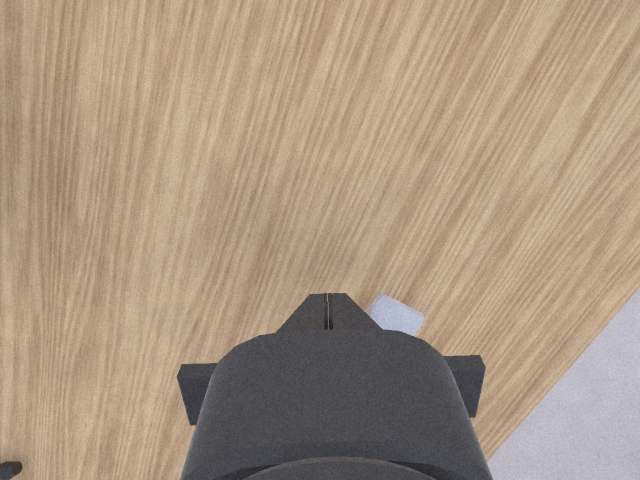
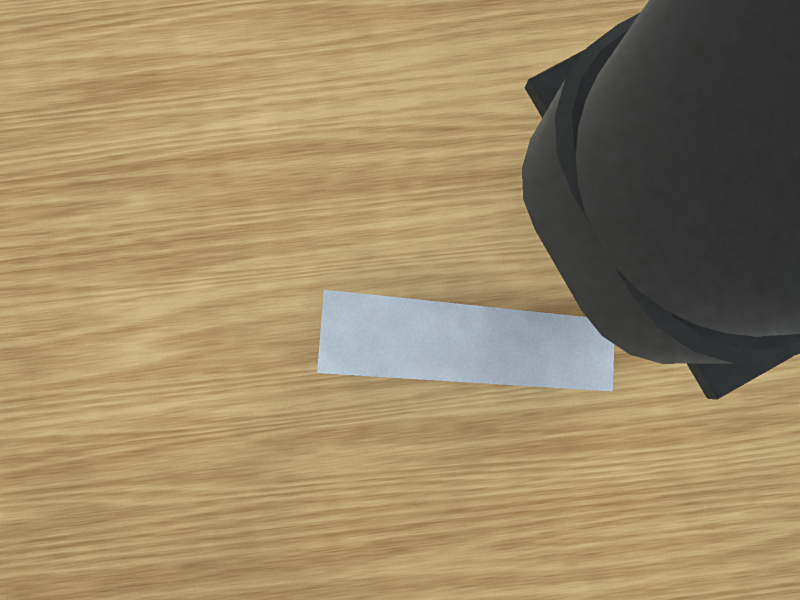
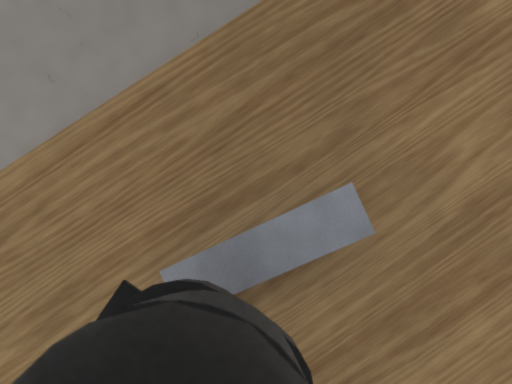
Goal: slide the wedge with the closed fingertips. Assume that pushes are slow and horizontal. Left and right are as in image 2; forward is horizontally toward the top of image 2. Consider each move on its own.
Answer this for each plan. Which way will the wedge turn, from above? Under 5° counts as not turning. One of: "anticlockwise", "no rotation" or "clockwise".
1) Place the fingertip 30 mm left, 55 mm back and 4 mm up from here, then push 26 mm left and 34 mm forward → anticlockwise
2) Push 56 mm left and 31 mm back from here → clockwise
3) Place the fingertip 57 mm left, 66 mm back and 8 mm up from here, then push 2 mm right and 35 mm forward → clockwise
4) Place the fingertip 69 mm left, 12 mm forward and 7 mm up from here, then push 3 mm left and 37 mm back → anticlockwise
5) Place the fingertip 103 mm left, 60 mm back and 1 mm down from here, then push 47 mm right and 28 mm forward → clockwise
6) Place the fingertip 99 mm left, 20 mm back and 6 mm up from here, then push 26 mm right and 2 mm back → no rotation
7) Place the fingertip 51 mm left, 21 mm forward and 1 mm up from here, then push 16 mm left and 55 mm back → anticlockwise
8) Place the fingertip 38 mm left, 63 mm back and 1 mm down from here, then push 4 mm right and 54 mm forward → anticlockwise
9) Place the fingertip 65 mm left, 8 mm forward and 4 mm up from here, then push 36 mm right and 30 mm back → clockwise
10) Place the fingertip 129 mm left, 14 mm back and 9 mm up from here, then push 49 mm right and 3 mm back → no rotation
